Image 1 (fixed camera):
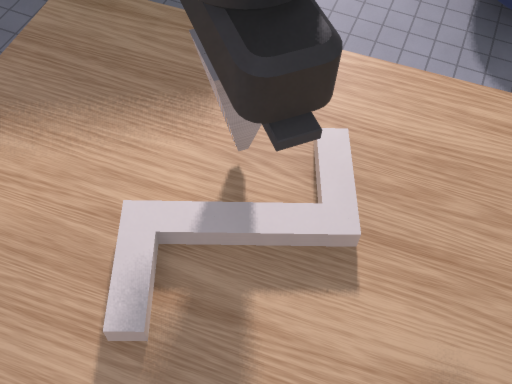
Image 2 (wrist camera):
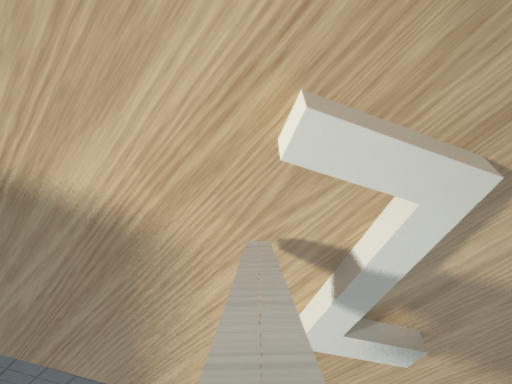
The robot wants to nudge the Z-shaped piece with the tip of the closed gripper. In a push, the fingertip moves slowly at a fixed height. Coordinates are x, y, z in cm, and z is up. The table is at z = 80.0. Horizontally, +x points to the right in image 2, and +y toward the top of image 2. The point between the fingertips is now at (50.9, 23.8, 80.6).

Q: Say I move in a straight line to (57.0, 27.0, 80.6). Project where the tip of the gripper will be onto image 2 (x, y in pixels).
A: (456, 172)

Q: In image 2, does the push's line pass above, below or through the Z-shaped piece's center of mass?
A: Above it

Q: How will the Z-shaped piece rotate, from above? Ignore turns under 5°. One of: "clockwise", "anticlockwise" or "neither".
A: clockwise

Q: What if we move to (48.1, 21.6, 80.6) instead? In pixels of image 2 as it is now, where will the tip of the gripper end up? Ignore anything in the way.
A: (189, 282)
